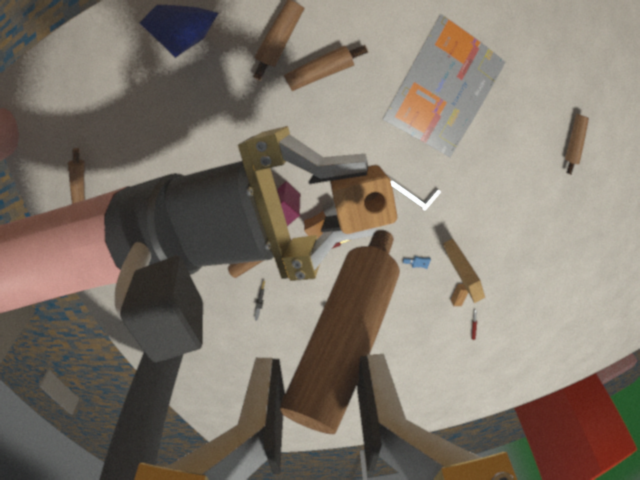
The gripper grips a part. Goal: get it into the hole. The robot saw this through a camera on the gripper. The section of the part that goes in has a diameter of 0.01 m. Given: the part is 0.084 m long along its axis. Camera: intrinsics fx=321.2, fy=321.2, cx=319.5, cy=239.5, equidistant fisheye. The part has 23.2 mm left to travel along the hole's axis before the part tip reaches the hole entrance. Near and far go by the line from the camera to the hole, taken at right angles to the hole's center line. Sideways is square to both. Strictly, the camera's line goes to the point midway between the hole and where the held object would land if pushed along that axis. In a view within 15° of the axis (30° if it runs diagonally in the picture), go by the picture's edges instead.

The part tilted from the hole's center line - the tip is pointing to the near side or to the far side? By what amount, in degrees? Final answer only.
near side, 5°

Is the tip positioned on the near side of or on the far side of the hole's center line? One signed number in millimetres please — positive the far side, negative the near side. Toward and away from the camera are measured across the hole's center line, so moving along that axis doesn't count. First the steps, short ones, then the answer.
Tip at (383, 237), hole at (375, 202)
Gap along the axis ≈ 23.2 mm
Pushed straight in, it lands at (374, 216)
Its miss has a component of 12.6 px to the far side
Scale that way ≈ 1.82 px/mm
Offset = 12.6 / 1.82 = 6.9 mm
So: +6.9

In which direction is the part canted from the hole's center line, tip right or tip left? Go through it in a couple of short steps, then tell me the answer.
Tip at (383, 237)
50 mm back along its center line: (345, 332)
If it were straight, that would be at (413, 308)
The difference has a component of 74.8 px left
At about 3.03 px/mm, that's 74.8 / 3.03 = 24.7 mm
Its tail end leans asin(24.7 / 50) = 30° that way, so its tip points right
So: right
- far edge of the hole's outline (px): (379, 211)
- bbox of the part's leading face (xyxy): [373, 228, 393, 245]
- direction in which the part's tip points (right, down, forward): [0.38, -0.66, 0.64]
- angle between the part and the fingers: 30°
